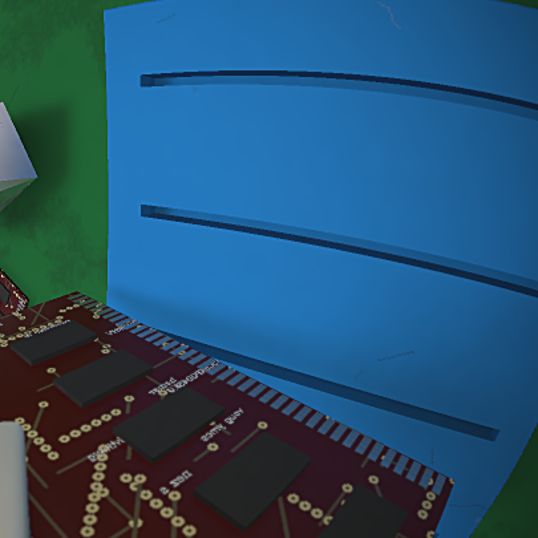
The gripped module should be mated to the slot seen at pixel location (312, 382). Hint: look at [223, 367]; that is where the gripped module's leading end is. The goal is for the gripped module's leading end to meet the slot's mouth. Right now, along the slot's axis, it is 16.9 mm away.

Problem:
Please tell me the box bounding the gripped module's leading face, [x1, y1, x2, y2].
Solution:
[82, 293, 444, 483]

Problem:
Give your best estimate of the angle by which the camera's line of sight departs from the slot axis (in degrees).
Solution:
29°

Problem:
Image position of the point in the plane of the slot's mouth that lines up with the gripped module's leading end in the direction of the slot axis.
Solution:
[255, 330]

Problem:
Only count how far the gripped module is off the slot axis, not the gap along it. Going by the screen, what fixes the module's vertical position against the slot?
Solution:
Bring it lower

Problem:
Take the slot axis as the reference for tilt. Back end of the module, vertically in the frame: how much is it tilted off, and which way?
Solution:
5°, down

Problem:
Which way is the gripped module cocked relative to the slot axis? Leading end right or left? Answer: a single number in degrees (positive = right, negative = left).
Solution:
14

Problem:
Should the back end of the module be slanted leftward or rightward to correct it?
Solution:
It should be slanted rightward.
